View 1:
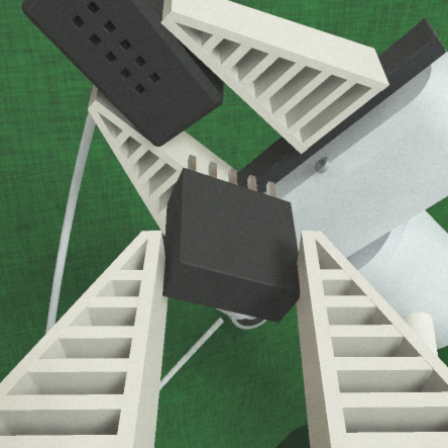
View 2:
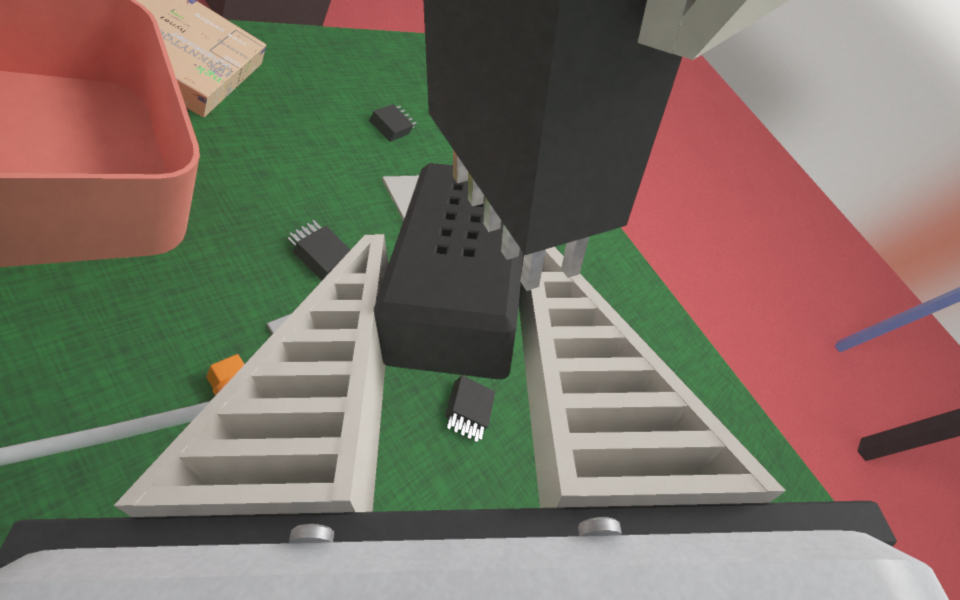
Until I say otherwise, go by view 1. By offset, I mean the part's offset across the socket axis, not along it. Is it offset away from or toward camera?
Away
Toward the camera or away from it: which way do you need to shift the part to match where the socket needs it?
Toward
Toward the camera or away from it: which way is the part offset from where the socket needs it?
Away
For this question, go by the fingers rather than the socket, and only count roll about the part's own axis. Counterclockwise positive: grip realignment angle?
+24°
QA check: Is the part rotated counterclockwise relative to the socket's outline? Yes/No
Yes
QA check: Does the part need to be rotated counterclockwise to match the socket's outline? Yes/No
No
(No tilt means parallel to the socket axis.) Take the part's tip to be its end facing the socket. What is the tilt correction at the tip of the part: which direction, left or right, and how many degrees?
Right, 2°
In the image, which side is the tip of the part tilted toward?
Left
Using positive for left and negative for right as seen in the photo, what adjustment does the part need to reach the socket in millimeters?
+29.7 mm
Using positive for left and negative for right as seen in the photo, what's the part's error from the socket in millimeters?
-29.7 mm
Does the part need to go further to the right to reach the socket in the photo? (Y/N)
N
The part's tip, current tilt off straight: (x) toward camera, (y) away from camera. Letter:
x
